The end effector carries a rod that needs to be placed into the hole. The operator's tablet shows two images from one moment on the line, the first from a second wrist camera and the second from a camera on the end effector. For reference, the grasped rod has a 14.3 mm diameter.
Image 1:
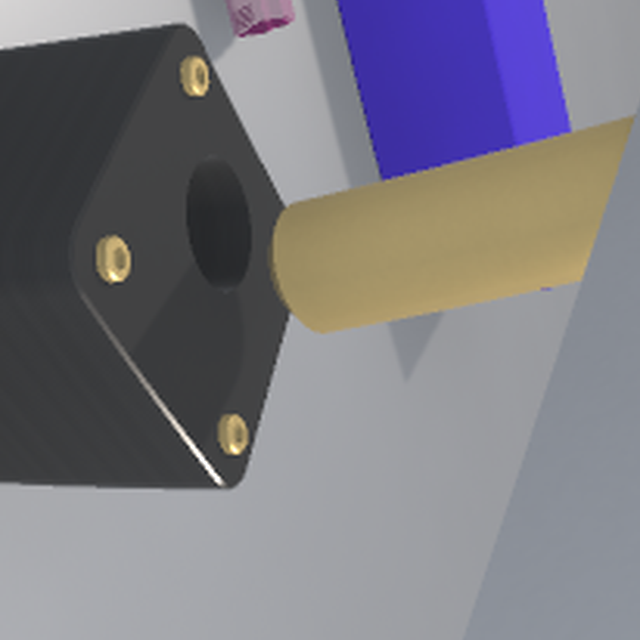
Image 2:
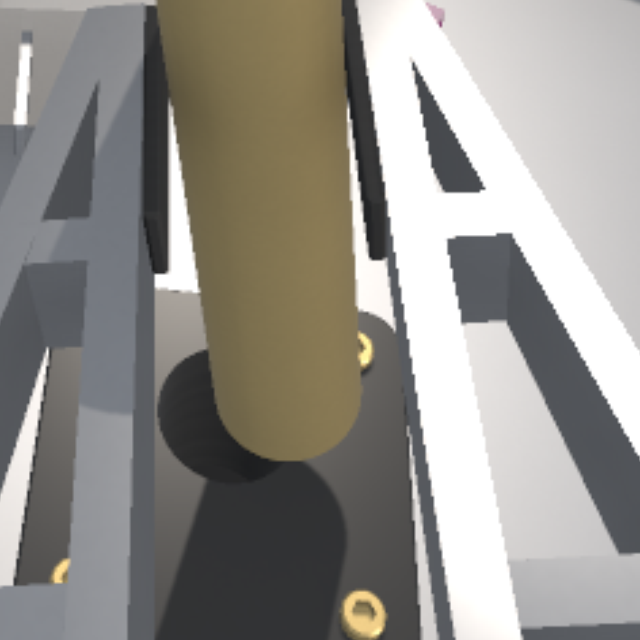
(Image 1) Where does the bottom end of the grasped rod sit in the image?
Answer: (297, 270)
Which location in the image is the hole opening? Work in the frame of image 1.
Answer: (220, 223)
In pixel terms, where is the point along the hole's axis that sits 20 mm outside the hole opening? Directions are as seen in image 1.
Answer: (393, 206)
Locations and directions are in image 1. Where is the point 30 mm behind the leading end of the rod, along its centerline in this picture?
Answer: (554, 212)
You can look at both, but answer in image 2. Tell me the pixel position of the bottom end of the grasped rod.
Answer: (289, 400)
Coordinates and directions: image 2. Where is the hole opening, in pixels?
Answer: (228, 412)
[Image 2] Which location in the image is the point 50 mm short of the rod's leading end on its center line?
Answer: (253, 46)
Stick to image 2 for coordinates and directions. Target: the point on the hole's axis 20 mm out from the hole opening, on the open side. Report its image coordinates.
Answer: (248, 294)
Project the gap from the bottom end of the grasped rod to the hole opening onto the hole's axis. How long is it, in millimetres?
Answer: 7.6 mm
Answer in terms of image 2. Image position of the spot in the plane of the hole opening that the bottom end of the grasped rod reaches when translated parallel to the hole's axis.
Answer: (280, 443)
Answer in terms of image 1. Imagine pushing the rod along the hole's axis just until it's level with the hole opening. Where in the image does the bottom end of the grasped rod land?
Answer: (233, 275)
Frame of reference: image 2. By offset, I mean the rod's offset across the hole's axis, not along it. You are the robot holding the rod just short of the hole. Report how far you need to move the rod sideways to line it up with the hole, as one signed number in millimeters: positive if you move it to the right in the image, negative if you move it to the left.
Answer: -5.7 mm
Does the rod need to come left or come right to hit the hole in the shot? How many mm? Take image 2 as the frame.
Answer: Left, 5.7 mm
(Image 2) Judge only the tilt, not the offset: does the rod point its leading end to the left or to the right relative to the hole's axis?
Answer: Right
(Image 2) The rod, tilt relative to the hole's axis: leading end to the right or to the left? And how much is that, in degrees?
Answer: Right, 10°
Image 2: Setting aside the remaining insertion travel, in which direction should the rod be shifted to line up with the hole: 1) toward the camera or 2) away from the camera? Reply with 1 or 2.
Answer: 2
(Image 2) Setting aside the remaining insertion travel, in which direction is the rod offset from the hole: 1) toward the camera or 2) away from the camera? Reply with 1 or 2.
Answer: 1
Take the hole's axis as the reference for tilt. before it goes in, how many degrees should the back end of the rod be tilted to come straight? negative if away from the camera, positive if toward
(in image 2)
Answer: -3°
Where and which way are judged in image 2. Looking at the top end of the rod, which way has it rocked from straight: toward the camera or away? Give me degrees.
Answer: Toward the camera, 3°
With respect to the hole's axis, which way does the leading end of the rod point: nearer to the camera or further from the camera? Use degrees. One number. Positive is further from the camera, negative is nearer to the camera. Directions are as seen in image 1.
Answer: 8
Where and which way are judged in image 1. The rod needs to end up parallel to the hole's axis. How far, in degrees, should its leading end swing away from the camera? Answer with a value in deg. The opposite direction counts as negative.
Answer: -8
